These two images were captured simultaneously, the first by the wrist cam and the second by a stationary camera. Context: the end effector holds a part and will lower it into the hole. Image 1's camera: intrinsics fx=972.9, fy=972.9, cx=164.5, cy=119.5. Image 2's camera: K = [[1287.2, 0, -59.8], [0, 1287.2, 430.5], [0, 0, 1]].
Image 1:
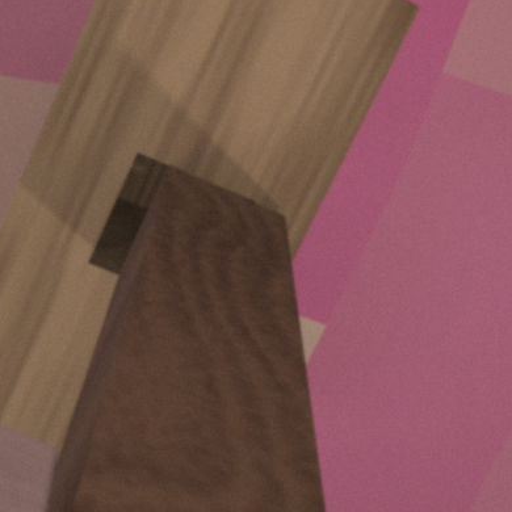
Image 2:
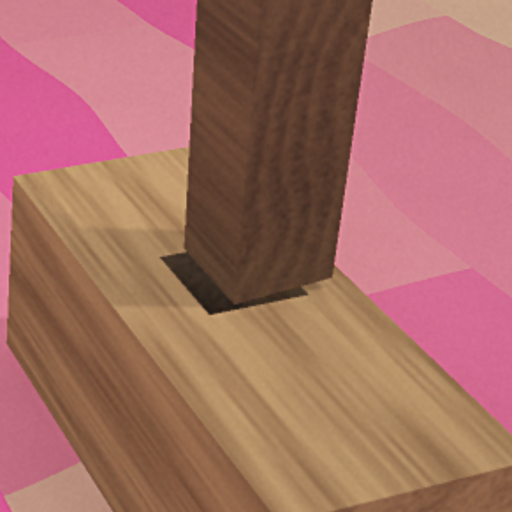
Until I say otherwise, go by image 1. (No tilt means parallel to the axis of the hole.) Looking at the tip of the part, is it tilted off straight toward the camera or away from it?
Away
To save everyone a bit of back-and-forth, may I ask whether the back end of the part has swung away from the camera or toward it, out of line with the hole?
Toward
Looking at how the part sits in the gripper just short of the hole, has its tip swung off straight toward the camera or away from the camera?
Its tip has swung 2° away from the camera.
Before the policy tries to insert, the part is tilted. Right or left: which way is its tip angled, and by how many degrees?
Right, 4 degrees
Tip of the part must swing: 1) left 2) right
1
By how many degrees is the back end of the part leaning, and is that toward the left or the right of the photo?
4°, toward the left.
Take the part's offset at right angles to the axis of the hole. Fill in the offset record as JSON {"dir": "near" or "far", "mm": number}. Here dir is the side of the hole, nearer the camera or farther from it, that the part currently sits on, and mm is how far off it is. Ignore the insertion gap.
{"dir": "far", "mm": 1.6}
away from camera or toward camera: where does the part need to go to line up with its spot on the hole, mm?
toward camera, 1.6 mm
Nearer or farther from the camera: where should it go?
nearer
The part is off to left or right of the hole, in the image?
Right
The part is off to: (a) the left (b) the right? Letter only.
b
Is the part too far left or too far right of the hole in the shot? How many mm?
Right, 4.2 mm
